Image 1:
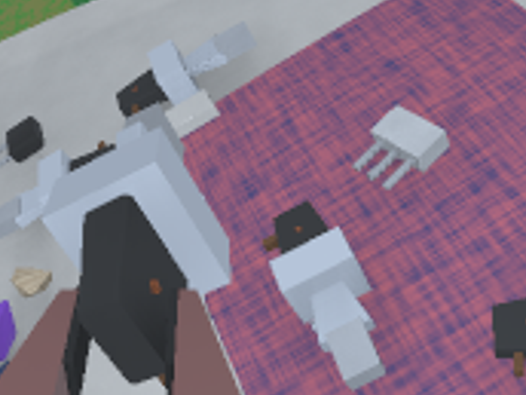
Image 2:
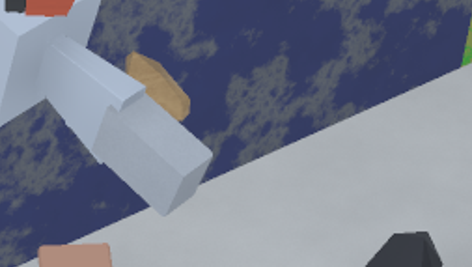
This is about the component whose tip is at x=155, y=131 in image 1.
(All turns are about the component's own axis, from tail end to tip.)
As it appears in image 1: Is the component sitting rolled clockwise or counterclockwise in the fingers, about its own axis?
Counterclockwise
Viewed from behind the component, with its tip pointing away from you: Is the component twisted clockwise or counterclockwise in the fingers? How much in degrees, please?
Counterclockwise, 28 degrees
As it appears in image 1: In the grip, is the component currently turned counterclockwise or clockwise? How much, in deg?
Counterclockwise, 28 degrees
